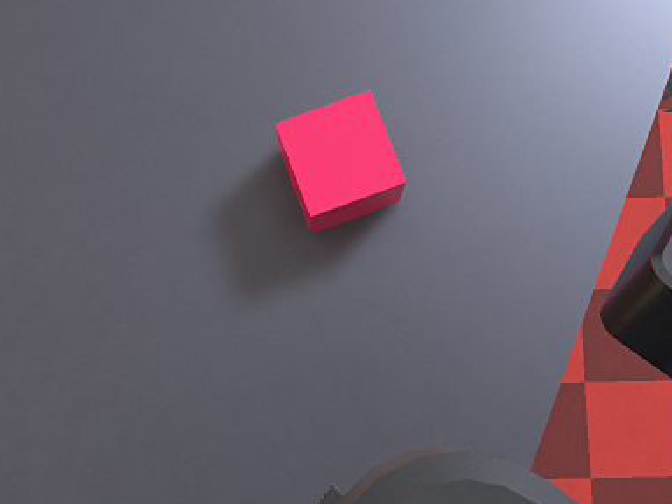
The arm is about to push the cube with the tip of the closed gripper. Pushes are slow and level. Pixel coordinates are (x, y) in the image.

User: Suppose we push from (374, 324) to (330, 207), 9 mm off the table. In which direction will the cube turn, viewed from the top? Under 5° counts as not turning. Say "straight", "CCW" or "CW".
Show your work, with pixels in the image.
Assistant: In the image, it goes mostly up.
The center of mass is at (339, 164). Projected to the push's height, it's at (339, 169).
The push's line passes left of the center of mass.
Pushing up, left of the center of mass, turns it clockwise.
Answer: CW
